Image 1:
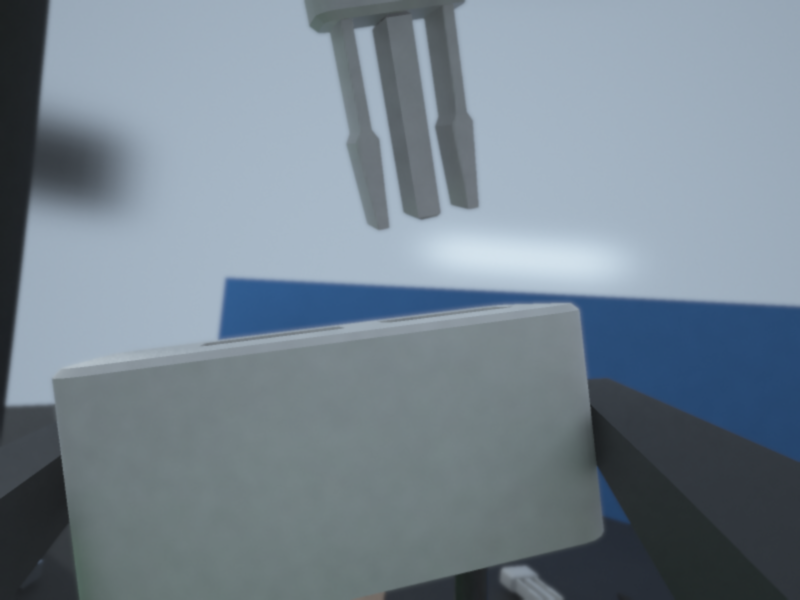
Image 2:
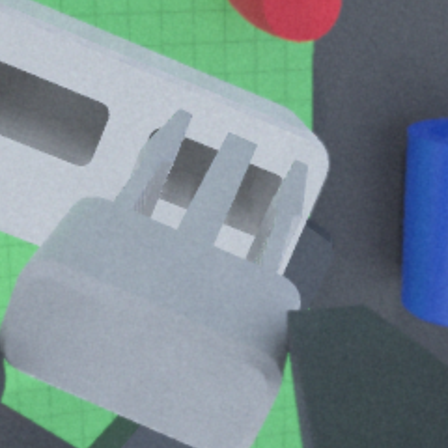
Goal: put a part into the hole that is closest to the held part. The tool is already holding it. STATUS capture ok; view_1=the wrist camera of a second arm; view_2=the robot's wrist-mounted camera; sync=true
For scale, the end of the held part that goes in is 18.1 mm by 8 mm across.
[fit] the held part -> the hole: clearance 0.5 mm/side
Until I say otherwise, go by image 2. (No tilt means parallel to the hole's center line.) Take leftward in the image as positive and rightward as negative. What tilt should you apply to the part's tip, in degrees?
13°
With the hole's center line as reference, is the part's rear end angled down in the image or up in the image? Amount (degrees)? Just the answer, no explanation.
Down, 12 degrees
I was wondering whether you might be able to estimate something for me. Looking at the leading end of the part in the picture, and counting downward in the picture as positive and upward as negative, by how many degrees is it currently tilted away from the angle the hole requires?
-12°
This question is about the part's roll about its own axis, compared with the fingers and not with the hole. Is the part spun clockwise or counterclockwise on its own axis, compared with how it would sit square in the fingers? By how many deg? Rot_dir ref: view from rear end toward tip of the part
Clockwise, 26 degrees
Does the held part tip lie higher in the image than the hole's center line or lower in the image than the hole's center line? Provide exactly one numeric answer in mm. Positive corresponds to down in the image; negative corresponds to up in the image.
-4.9
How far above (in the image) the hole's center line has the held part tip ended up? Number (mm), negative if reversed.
4.9
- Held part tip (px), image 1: (421, 215)
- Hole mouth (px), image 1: (443, 314)
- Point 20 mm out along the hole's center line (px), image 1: (428, 179)
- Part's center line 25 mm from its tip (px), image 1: (394, 42)
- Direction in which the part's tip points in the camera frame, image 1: [0.17, 0.93, 0.32]
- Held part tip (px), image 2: (231, 165)
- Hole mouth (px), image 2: (208, 182)
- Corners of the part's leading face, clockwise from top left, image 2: (178, 107), (309, 165), (282, 222), (155, 166)
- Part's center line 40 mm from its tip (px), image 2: (141, 352)
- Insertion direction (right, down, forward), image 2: [-0.09, -0.17, 0.98]
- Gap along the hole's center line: 15.5 mm
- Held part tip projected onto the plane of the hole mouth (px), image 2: (225, 145)
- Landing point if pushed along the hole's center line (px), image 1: (433, 314)
